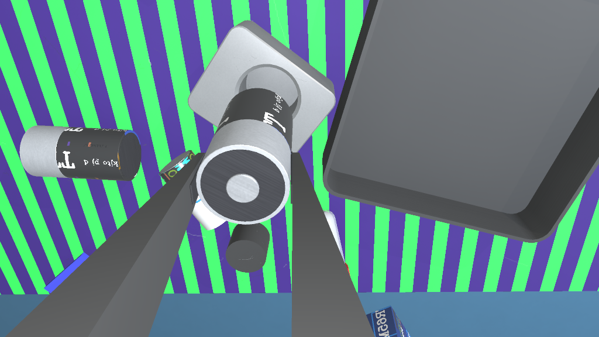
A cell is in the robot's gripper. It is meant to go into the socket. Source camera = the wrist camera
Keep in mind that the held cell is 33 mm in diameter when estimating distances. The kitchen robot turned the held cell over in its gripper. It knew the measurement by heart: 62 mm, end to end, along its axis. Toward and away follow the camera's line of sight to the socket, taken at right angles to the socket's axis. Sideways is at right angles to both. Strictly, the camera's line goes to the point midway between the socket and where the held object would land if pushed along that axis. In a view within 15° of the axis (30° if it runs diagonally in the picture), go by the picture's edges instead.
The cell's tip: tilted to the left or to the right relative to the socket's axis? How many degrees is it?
Left, 4 degrees
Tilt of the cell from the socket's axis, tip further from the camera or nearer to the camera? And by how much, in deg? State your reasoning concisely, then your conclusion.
If it were straight, the cell would be seen about 21° from end-on
It's seen about 23° from end-on
Its rear end leans 23 - 21 = 2° further from the camera, so its tip points nearer to the camera
So: Nearer, 2 degrees
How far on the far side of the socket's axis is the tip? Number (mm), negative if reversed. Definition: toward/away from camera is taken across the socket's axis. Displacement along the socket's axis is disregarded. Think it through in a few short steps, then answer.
Tip at (258, 120), socket at (267, 98)
Gap along the axis ≈ 32.8 mm
Pushed straight in, it lands at (267, 101)
Its miss has a component of 3.2 px further from the camera
Scale that way ≈ 1.71 px/mm
Offset = 3.2 / 1.71 = 1.9 mm
So: 1.9
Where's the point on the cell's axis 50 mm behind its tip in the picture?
(246, 171)
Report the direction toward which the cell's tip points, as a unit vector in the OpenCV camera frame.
[0.00, -0.49, 0.87]
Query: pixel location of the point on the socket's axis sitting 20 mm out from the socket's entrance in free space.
(263, 109)
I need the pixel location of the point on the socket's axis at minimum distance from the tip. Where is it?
(259, 117)
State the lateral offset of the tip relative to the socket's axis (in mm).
1.9 mm
